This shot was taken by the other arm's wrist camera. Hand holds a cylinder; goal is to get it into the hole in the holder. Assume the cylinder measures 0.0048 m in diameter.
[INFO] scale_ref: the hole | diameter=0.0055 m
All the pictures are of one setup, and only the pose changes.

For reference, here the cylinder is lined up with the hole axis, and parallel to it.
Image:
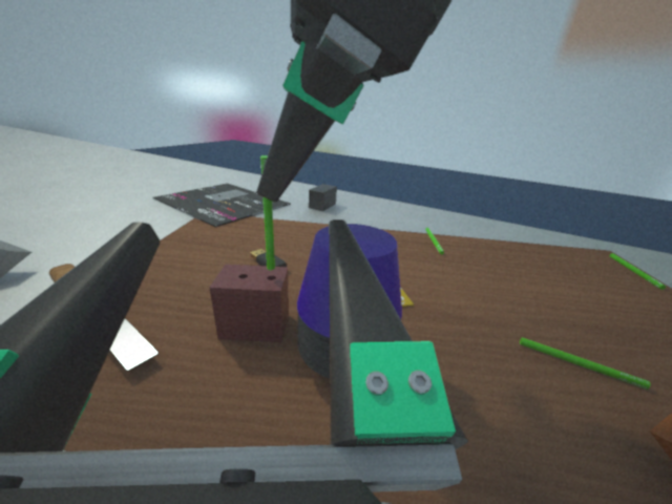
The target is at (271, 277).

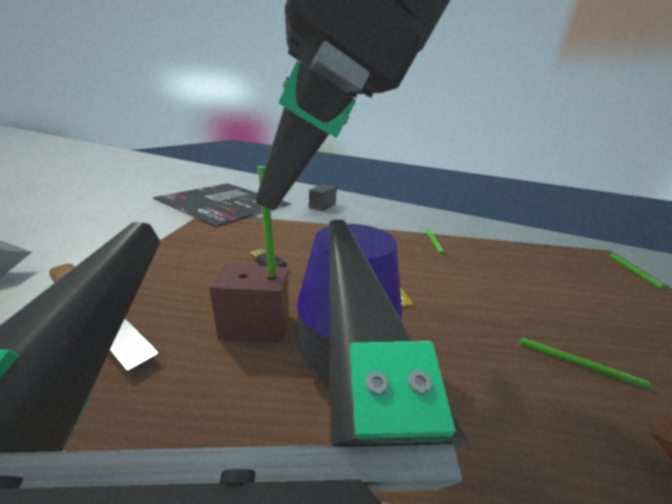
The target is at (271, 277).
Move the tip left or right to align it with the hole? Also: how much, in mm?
Left, 0.6 mm

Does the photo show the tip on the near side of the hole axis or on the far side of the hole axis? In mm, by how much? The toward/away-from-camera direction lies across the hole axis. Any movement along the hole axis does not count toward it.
Far side, 1.5 mm
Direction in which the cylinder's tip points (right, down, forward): [-0.01, 0.91, 0.41]

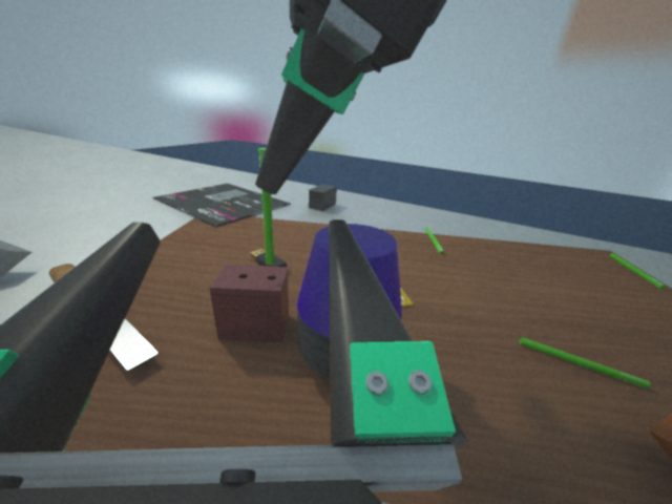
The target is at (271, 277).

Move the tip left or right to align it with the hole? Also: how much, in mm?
Right, 0.2 mm

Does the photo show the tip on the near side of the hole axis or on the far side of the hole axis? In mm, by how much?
0.0 mm
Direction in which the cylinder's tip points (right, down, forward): [-0.05, 0.89, 0.45]

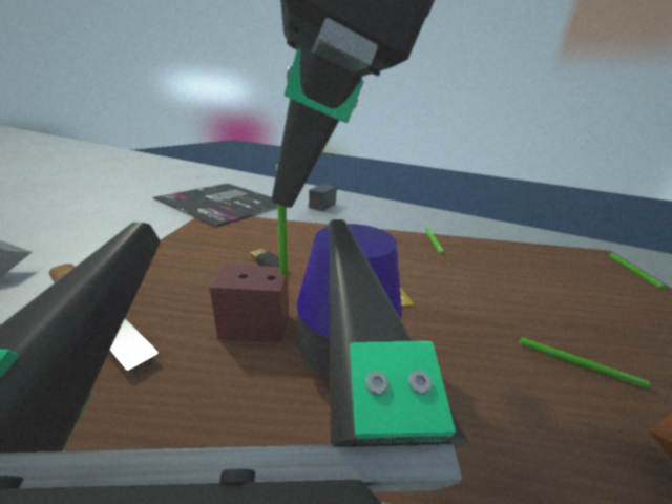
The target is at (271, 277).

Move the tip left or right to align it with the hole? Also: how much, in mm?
Left, 7.4 mm

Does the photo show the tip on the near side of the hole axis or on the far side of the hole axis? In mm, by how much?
0.0 mm
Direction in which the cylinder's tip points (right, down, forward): [-0.06, 0.89, 0.45]

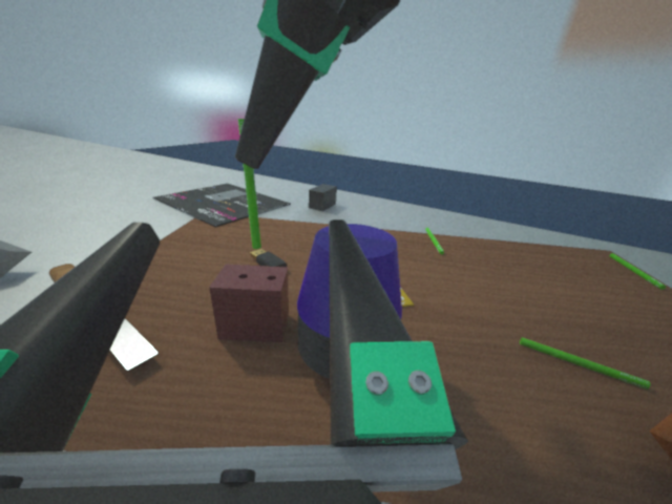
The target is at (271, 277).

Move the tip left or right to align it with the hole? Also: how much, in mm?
Right, 7.1 mm

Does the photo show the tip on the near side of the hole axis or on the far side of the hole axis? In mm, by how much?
Near side, 6.1 mm
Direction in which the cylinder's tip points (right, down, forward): [-0.01, 0.91, 0.41]

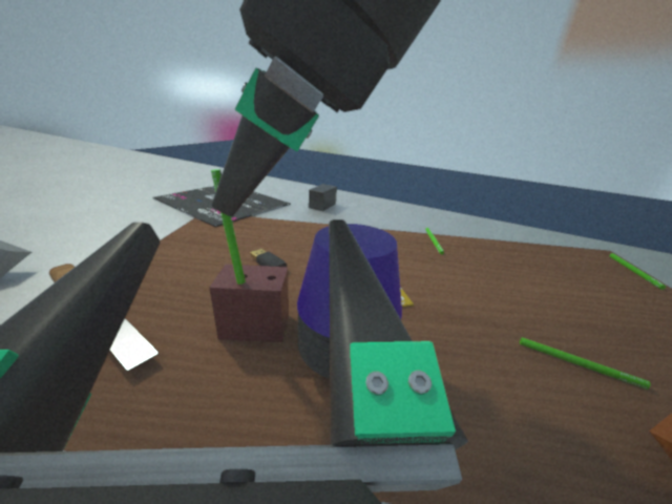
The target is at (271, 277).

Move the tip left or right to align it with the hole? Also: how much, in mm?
Right, 17.5 mm

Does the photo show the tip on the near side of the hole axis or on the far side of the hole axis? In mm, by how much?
Near side, 2.2 mm
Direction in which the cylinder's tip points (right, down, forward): [0.06, 0.91, 0.41]

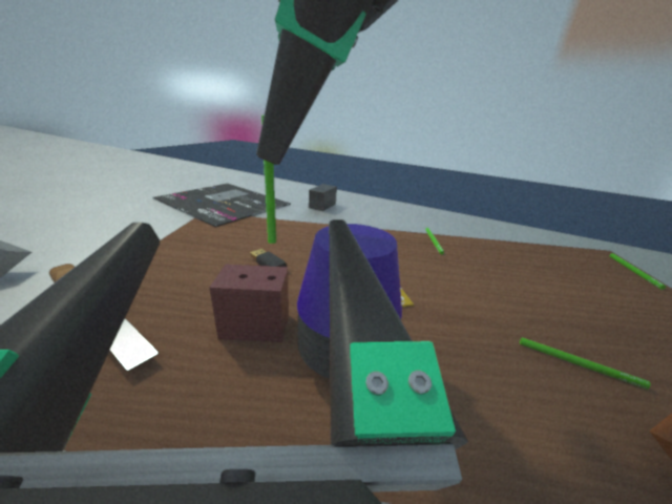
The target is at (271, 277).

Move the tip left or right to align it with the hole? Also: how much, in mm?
Left, 1.4 mm

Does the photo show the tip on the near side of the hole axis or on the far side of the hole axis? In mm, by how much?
Near side, 3.4 mm
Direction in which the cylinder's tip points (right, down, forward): [-0.06, 0.89, 0.45]

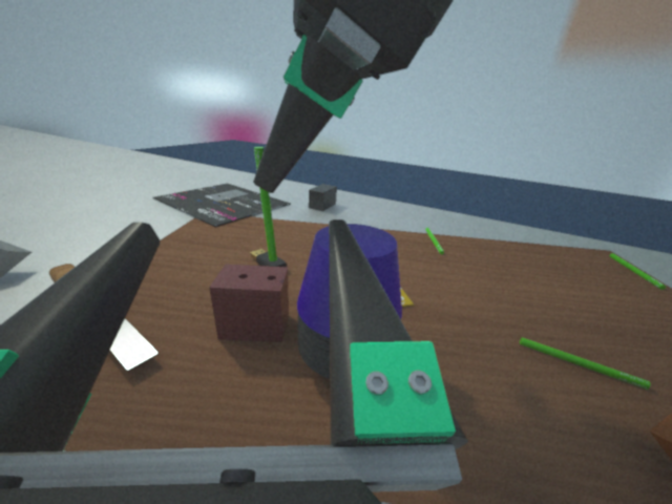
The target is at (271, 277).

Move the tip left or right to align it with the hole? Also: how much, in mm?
Left, 1.5 mm

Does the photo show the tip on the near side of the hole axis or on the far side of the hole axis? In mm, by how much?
Far side, 3.4 mm
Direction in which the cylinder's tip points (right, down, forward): [0.02, 0.89, 0.45]
